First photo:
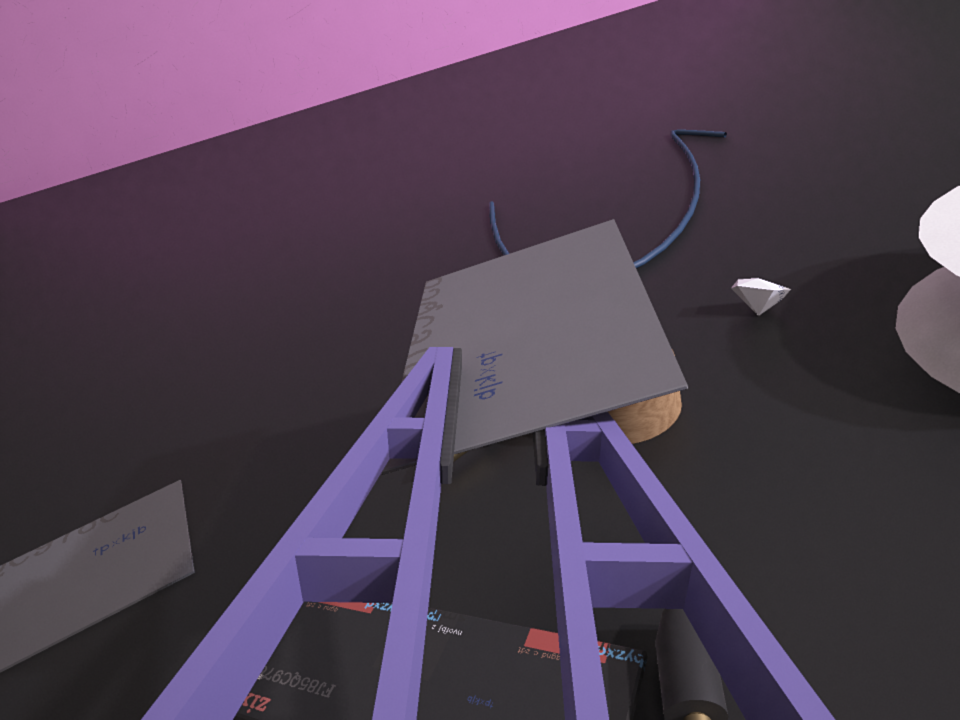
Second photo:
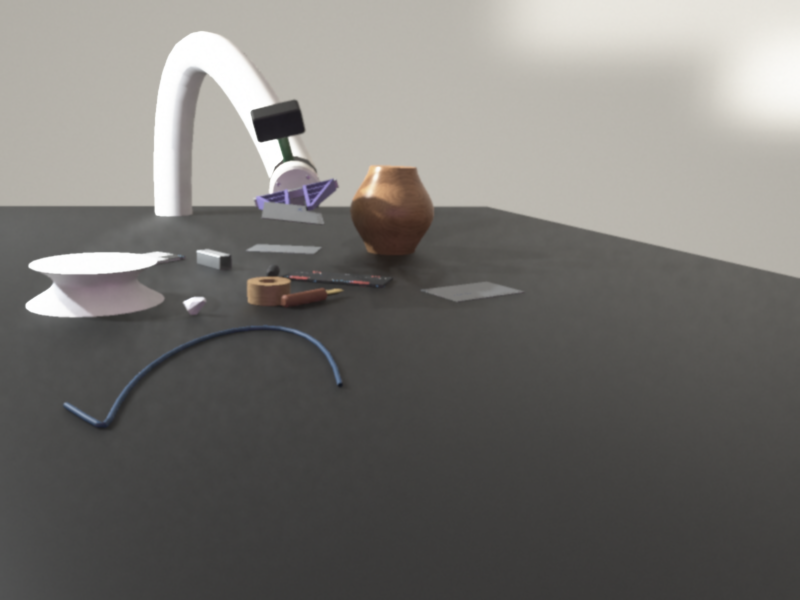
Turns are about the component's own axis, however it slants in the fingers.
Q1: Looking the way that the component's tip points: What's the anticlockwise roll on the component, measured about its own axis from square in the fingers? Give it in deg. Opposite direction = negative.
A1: 20.1
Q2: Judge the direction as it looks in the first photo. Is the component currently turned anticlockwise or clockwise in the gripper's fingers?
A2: anticlockwise
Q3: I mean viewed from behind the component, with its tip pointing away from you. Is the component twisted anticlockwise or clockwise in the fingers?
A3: anticlockwise
